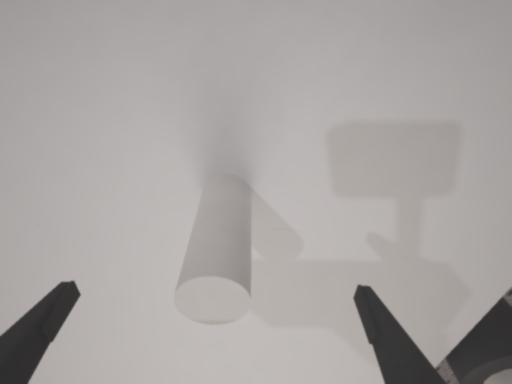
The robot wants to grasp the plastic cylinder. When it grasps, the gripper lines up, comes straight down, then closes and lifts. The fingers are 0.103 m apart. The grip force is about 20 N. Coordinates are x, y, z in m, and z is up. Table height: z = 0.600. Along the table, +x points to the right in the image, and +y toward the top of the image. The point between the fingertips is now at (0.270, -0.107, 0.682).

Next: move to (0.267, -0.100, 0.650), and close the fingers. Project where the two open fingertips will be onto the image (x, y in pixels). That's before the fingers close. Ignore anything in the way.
(102, 217) and (329, 221)

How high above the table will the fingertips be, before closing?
0.050 m

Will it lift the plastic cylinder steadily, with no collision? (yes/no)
no

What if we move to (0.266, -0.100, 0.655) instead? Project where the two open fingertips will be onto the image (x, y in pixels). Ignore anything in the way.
(95, 226) and (330, 230)

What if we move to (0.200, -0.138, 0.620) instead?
(33, 236) and (202, 239)
